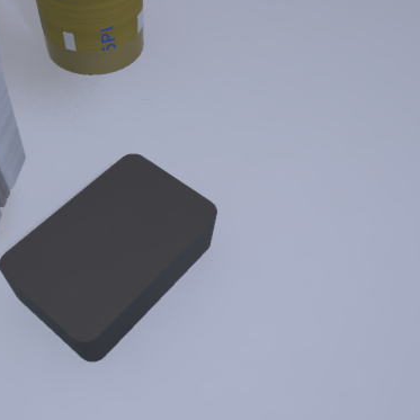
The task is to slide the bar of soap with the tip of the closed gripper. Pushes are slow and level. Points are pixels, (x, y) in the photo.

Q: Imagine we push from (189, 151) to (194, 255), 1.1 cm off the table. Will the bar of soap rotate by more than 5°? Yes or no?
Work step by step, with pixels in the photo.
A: In the photo, it goes mostly down.
The center of mass is at (114, 251).
The push's line passes right of the center of mass.
Pushing down, right of the center of mass, turns it clockwise.
Answer: Yes
